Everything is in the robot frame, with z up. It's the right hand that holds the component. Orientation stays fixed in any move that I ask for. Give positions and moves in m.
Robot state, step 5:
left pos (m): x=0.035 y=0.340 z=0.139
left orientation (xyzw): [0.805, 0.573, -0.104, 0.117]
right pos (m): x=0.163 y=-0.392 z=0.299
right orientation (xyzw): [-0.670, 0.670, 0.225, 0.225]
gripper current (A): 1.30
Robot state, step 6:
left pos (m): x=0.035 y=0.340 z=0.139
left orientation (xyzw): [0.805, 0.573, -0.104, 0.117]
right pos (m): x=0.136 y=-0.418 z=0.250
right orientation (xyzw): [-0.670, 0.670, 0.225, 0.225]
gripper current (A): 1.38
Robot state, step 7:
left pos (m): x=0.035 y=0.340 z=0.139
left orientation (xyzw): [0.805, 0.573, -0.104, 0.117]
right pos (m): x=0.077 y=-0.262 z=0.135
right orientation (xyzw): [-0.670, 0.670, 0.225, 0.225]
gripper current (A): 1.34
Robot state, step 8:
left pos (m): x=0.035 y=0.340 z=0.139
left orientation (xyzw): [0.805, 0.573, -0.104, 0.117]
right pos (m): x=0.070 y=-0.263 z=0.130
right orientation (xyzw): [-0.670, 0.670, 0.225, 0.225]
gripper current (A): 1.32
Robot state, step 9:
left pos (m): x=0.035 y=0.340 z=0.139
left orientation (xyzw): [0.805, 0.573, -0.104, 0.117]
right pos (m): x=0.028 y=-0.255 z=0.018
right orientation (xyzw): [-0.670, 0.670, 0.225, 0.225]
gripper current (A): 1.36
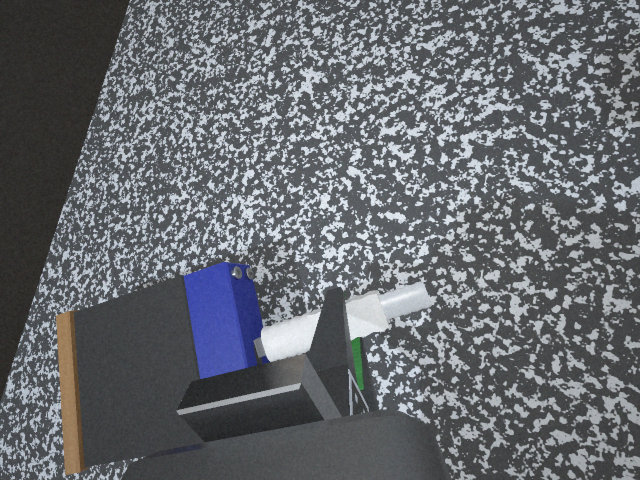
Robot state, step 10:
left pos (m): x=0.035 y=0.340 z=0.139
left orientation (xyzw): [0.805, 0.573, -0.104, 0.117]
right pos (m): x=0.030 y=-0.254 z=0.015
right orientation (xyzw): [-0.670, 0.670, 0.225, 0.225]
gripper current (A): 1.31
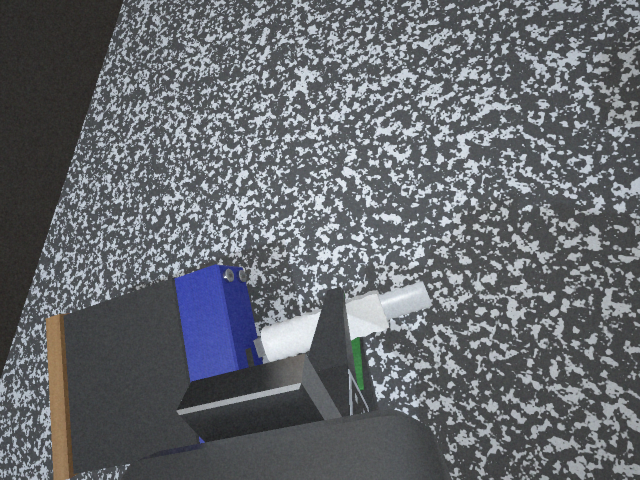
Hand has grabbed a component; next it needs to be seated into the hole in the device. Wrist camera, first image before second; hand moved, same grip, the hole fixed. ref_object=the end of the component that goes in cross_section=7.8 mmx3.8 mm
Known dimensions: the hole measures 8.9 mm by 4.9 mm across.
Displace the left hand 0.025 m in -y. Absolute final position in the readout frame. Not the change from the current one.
x=0.035 y=0.315 z=0.139
